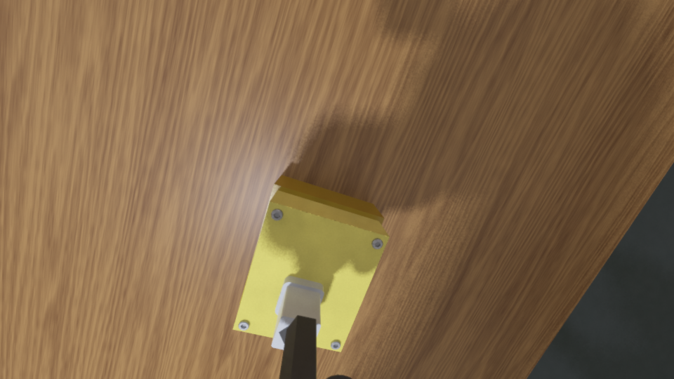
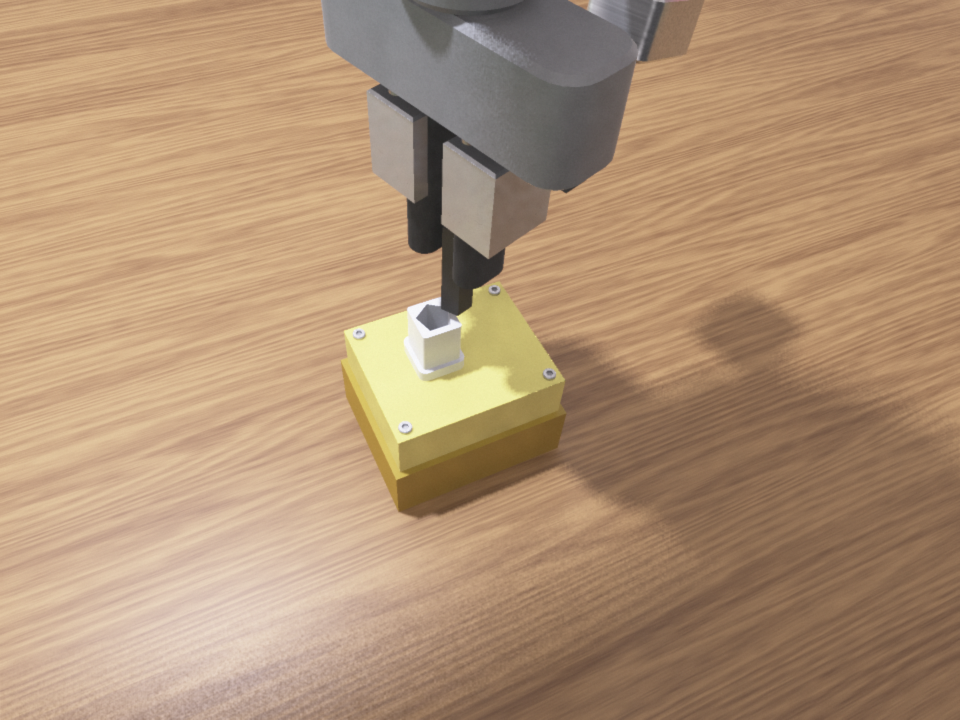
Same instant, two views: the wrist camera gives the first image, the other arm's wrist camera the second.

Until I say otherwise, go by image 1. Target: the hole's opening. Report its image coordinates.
(296, 335)
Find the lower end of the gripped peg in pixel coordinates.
(303, 327)
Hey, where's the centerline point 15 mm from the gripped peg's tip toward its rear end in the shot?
(301, 359)
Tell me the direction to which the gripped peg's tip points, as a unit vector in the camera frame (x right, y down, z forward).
[-0.08, -0.26, 0.96]
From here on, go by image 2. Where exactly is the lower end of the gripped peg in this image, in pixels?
(455, 303)
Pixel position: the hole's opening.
(434, 316)
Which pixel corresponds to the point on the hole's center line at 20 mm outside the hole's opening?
(434, 284)
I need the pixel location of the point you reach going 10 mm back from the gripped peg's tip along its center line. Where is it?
(456, 287)
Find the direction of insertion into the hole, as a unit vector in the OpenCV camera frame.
[-0.05, 0.61, 0.79]
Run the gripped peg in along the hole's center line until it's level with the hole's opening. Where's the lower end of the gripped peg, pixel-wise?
(455, 311)
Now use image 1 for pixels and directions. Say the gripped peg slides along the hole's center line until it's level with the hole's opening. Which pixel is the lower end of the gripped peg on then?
(303, 319)
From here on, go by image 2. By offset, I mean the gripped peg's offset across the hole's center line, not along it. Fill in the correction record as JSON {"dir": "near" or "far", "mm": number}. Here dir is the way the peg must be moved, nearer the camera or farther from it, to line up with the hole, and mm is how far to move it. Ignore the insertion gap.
{"dir": "near", "mm": 3.5}
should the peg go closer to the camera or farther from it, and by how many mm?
closer to the camera, 3.5 mm
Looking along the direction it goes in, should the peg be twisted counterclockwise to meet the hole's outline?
No.
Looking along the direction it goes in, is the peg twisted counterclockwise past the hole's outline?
Yes.
